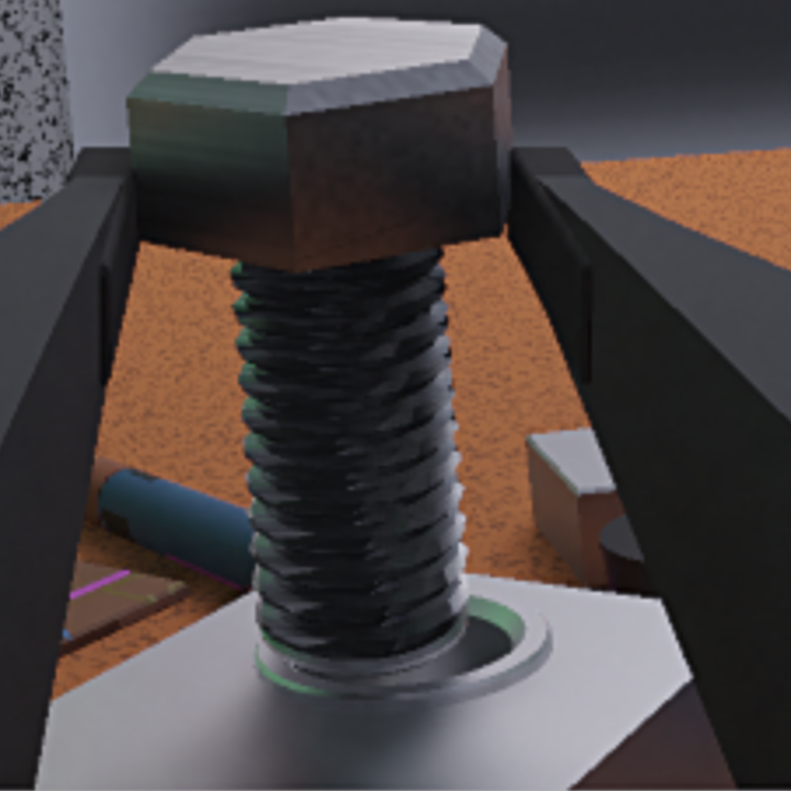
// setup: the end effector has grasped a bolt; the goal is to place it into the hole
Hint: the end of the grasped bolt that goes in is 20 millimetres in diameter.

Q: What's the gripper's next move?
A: Tilt the bolt's upper end 8° farther from the camera, pivoting on its leading end. Move the bolt 3.4 mm right and 5.7 mm farther from the camera. Then push it straight in.

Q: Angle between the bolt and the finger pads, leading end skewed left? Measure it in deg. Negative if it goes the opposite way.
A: -4

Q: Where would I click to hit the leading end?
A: (363, 625)

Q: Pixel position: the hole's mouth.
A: (401, 635)

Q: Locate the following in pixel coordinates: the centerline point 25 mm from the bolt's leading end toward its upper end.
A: (344, 364)

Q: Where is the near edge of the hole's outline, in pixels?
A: (406, 677)

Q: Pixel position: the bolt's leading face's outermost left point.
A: (265, 631)

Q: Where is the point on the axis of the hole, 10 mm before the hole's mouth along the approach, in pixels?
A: (390, 529)

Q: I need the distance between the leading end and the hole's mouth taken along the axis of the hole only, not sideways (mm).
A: 3.3

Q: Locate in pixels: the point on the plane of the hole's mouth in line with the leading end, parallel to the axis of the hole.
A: (367, 661)
